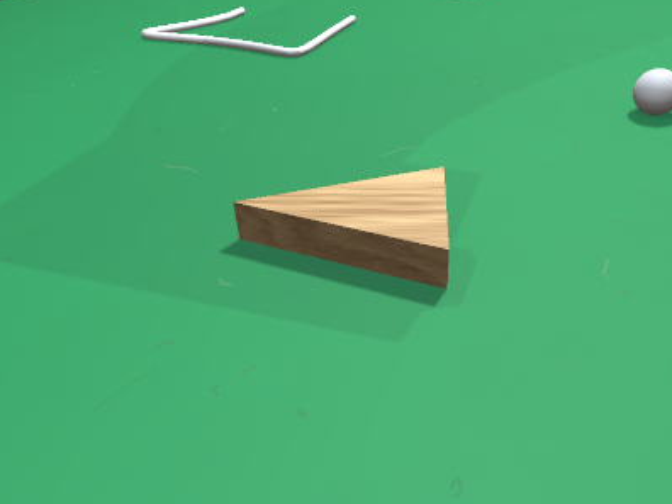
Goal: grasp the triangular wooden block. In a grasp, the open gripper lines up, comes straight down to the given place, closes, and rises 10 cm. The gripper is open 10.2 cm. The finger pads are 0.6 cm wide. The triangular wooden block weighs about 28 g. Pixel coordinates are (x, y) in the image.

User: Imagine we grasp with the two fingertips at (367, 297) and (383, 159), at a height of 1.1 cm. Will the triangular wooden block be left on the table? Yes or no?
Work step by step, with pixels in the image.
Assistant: Way in: clear.
The fingers overlap it by 0.6 cm from their tips.
Width at the pads: 4.4 cm
Once gripped, the pads press on it about 20° from head-on.
Weight: about 28 g
Center of mass: (375, 222), 0.1 cm horizontally from the middle of where it's gripped
The pads can hold that.
Answer: No
